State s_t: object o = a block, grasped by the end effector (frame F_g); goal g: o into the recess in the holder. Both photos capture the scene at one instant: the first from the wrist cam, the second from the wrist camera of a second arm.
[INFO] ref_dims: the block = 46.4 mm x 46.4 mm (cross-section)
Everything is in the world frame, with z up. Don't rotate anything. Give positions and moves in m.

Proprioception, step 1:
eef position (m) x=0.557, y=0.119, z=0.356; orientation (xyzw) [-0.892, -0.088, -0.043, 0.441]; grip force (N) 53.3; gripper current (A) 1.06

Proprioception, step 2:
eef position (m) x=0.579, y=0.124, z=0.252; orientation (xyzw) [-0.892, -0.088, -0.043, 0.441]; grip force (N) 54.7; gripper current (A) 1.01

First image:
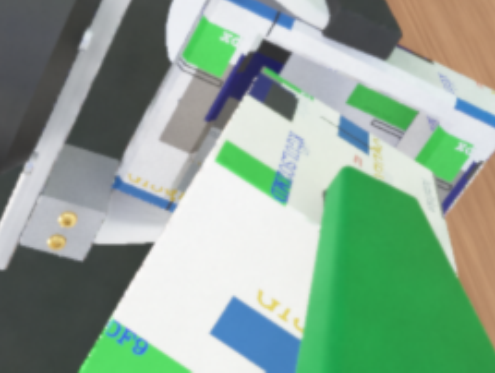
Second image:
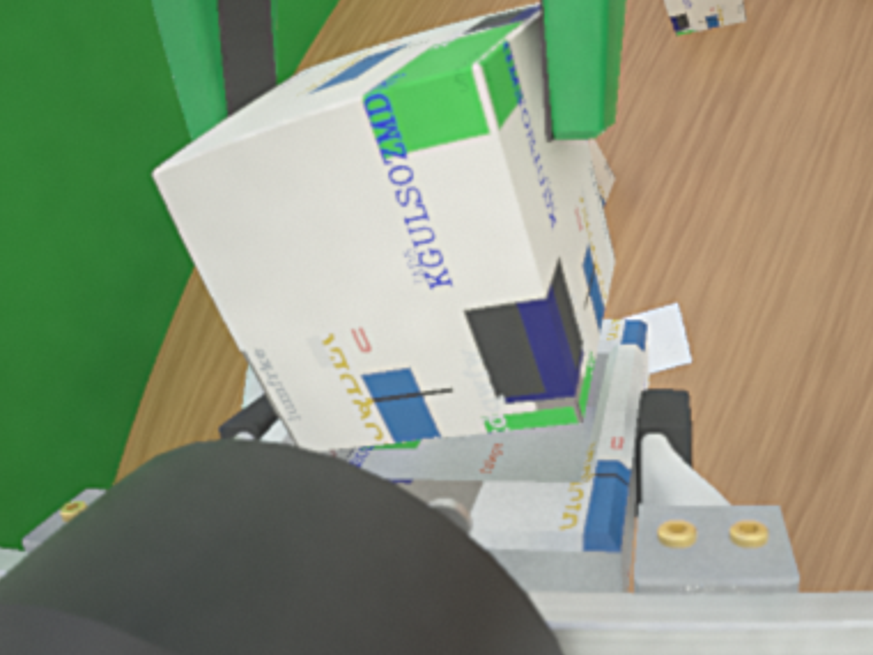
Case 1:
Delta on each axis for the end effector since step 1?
x=0.022, y=0.005, z=-0.104
